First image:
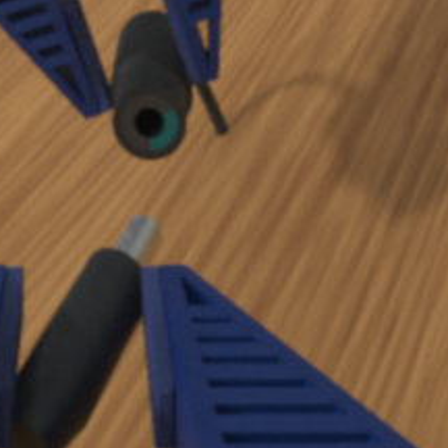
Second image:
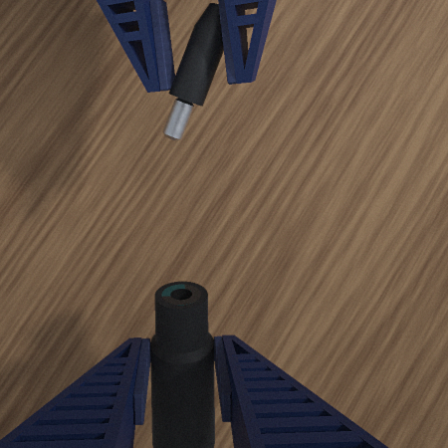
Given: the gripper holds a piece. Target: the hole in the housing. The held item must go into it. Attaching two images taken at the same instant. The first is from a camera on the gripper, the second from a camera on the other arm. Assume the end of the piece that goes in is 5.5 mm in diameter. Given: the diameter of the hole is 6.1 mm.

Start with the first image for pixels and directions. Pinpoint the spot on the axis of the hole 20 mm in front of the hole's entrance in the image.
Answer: (146, 173)

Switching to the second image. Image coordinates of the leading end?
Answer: (171, 138)

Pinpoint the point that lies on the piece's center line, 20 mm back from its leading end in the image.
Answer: (197, 68)

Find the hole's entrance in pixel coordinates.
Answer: (181, 294)

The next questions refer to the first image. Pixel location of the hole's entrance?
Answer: (149, 122)

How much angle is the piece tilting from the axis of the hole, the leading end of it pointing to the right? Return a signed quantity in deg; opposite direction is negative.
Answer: 19

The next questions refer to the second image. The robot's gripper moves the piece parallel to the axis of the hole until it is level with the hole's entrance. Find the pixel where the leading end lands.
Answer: (173, 300)

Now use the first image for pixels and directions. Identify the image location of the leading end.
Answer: (147, 228)

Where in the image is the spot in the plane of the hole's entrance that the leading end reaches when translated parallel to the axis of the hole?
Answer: (154, 103)

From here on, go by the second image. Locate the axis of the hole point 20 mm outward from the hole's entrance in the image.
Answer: (180, 223)

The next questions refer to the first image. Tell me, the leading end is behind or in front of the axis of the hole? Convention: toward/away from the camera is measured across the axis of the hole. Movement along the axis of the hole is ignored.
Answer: In front

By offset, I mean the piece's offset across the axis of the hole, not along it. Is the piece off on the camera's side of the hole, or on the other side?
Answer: the camera's side

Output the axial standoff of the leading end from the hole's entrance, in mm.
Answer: 44.4

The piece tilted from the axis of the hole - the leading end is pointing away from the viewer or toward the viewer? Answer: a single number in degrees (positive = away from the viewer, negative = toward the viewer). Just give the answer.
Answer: -10

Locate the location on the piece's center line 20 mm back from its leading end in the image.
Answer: (90, 330)

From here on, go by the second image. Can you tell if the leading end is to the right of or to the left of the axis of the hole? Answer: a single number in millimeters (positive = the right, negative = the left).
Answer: -2.1

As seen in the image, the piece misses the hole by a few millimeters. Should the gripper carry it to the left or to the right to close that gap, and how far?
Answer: To the right, 2.1 mm
